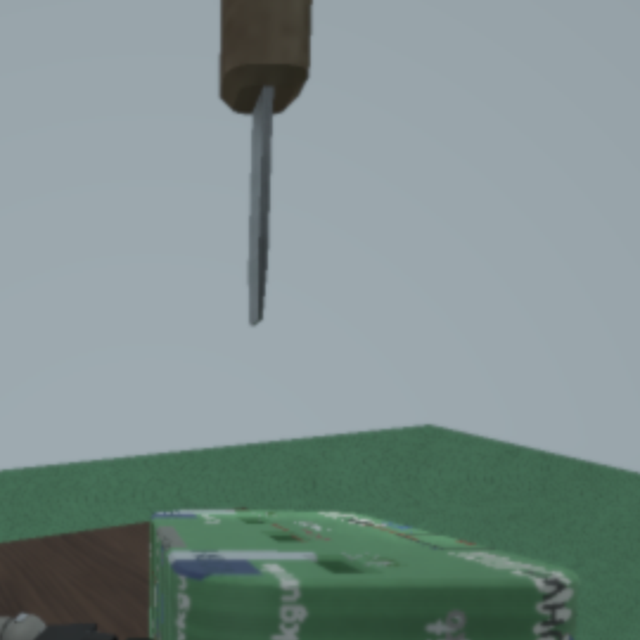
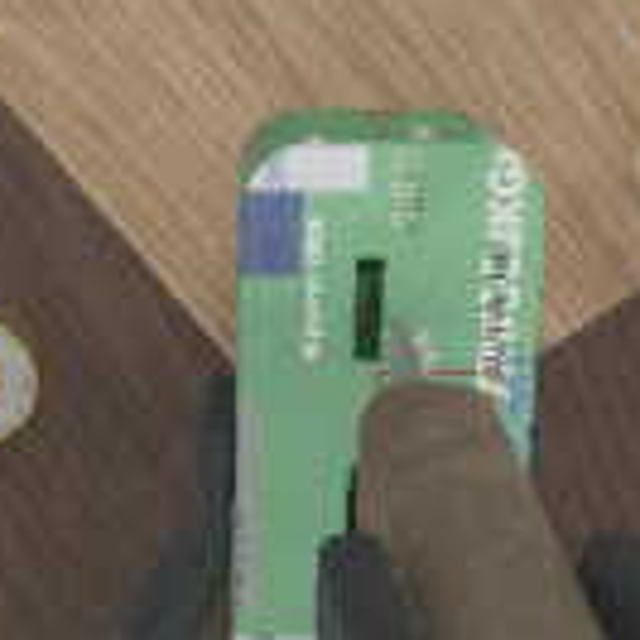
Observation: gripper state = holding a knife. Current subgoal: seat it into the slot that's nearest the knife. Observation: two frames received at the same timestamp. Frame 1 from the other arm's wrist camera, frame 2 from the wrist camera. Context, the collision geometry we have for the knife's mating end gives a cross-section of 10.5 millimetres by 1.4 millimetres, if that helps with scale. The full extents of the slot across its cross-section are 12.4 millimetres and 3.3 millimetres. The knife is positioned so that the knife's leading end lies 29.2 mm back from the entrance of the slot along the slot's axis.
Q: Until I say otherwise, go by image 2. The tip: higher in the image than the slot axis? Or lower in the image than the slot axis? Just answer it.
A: higher
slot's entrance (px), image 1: (254, 519)
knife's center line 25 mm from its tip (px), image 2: (417, 436)
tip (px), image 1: (255, 323)
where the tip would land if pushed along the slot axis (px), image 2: (368, 292)
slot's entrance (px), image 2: (368, 310)
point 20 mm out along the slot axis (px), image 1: (257, 384)
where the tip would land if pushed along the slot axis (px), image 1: (251, 518)
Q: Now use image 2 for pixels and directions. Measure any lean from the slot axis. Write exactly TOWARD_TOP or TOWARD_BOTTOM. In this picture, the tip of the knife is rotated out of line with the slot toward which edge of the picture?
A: TOWARD_TOP
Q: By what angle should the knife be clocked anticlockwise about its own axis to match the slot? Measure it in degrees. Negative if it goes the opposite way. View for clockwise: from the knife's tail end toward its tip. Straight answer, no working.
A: 0
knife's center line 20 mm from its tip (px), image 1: (260, 180)
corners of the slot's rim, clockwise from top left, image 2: (356, 258), (384, 258), (380, 360), (352, 360)
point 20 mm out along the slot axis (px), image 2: (383, 352)
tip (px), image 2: (391, 355)
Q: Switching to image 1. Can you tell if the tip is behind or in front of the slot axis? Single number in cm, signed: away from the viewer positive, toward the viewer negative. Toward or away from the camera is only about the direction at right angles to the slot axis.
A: 0.21
